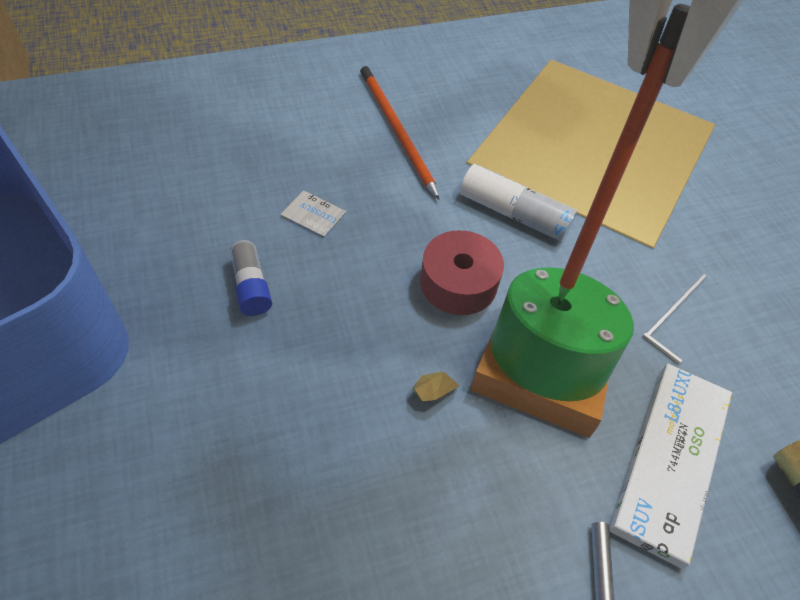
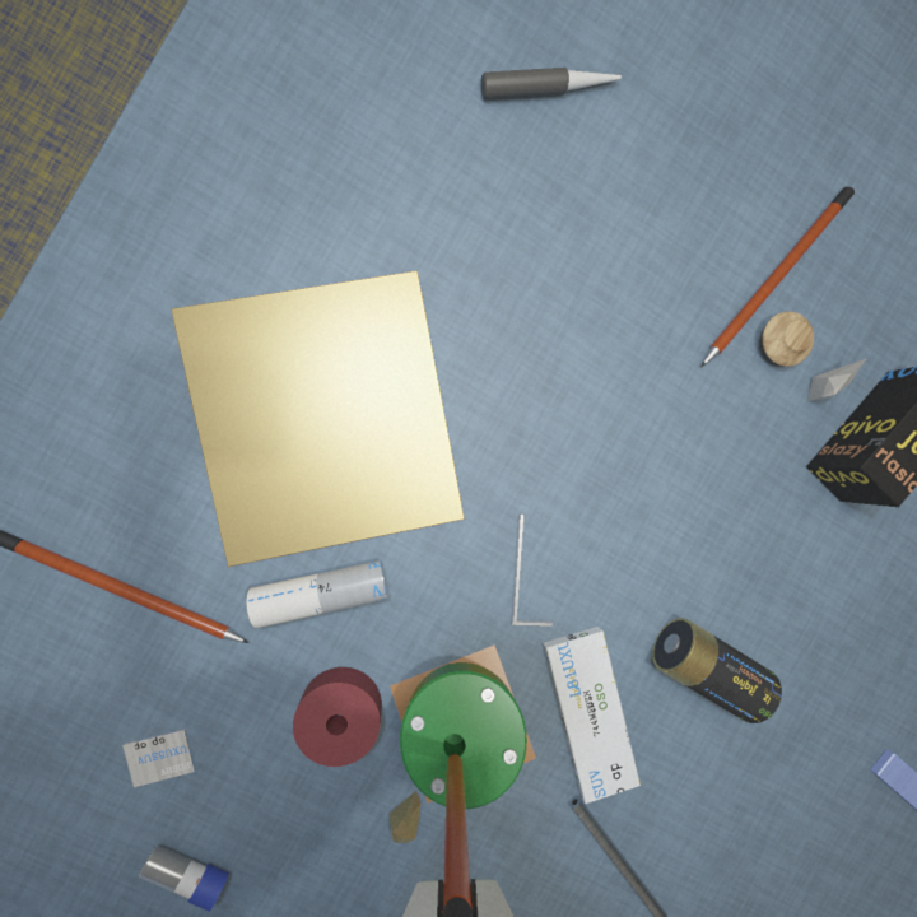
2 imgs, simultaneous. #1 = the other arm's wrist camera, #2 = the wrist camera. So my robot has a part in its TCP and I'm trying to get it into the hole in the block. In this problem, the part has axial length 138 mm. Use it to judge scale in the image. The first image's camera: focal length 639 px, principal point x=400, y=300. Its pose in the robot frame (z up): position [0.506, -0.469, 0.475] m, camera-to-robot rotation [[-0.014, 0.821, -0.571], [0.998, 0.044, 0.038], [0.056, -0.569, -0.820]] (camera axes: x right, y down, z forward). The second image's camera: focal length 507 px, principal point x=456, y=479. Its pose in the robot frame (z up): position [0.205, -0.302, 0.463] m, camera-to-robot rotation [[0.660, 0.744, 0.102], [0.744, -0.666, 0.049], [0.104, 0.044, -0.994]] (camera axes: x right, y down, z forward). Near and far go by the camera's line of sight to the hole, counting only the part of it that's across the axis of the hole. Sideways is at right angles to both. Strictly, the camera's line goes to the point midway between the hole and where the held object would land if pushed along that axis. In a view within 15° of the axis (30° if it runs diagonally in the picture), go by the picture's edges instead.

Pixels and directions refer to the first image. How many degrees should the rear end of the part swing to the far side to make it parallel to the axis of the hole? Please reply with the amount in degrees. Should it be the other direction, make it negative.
0

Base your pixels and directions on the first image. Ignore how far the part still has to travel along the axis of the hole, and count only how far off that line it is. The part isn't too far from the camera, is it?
No, it isn't.

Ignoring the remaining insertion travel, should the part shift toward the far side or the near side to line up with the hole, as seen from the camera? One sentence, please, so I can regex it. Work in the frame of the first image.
It should shift toward the far side.

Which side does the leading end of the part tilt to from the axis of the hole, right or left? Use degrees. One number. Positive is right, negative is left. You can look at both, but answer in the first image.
0

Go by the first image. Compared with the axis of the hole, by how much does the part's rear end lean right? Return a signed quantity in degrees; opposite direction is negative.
0
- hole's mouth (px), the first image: x=560, y=303
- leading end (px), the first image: x=558, y=304
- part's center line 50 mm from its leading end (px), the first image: x=594, y=218
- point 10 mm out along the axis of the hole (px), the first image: x=567, y=287
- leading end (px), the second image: x=454, y=754
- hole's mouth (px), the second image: x=454, y=745
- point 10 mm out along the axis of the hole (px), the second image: x=454, y=752
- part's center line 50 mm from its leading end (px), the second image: x=455, y=794
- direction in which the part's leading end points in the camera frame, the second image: [-0.01, 0.22, 0.98]
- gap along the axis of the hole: 1 mm
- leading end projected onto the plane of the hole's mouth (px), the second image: x=454, y=753
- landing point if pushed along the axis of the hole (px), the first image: x=557, y=306

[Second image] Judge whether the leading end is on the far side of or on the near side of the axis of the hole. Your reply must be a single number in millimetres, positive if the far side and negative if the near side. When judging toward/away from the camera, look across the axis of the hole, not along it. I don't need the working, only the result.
4

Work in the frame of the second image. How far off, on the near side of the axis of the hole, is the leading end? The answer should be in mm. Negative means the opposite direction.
-4
